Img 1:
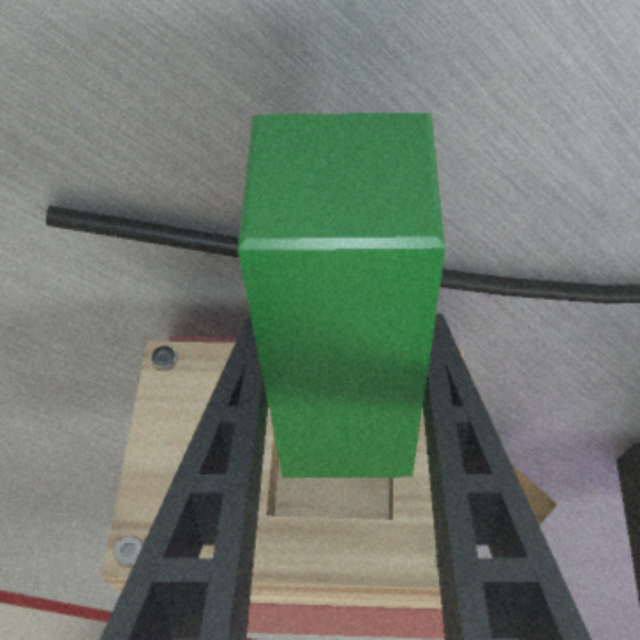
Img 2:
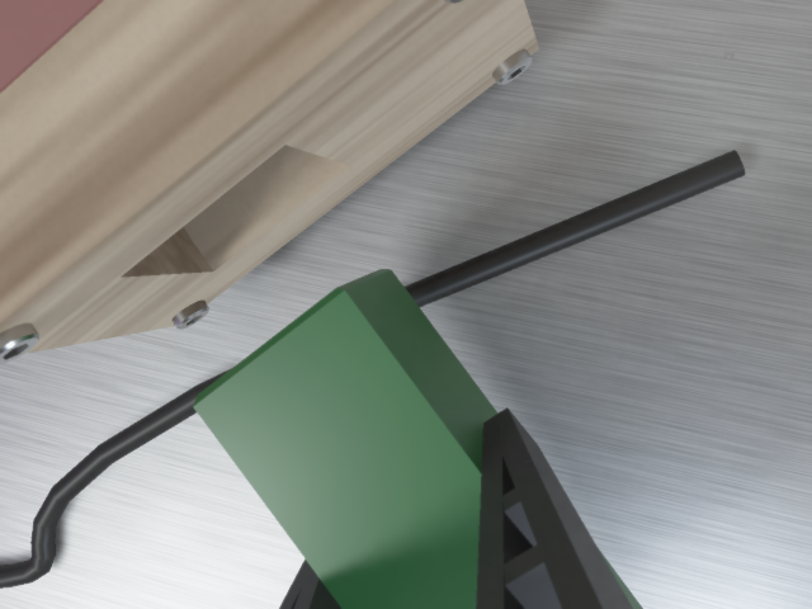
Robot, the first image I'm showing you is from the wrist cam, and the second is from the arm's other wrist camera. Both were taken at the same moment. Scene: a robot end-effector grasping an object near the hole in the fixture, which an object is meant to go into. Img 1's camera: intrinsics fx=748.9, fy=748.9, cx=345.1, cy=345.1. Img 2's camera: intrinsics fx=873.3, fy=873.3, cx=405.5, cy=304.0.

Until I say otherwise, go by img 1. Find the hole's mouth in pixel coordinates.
[332, 458]

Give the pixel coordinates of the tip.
[347, 422]

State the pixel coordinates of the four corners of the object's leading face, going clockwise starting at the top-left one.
[292, 374], [402, 373], [407, 474], [288, 475]

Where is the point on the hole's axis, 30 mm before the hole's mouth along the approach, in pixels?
[329, 402]

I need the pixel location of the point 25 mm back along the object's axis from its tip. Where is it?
[346, 359]

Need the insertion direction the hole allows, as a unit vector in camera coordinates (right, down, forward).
[0.00, 0.51, 0.86]

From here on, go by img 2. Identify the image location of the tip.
[295, 327]

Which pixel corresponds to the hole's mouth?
[244, 216]

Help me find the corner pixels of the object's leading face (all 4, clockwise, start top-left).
[197, 395], [336, 287], [381, 268], [263, 358]

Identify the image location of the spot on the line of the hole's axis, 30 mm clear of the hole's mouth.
[361, 387]

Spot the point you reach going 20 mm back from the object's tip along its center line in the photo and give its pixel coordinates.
[377, 437]

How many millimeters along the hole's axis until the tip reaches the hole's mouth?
17.2 mm

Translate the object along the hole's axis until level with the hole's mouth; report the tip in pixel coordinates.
[230, 231]

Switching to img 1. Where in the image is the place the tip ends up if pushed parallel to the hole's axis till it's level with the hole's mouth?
[347, 453]

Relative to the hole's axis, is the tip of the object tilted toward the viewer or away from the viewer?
Toward

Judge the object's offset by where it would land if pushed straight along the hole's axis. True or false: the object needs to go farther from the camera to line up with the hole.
False

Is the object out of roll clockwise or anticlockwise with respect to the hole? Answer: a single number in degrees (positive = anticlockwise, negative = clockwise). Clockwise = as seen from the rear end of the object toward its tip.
2

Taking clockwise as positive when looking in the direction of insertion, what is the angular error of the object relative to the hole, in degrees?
-2°

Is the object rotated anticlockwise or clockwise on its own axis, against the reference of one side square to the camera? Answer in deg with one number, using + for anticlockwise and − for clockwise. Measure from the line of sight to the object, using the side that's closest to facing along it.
-1

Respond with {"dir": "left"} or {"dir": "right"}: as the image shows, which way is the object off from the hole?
{"dir": "right"}

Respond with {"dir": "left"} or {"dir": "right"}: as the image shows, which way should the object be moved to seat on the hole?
{"dir": "left"}

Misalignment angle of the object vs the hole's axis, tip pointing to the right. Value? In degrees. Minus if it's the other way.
1
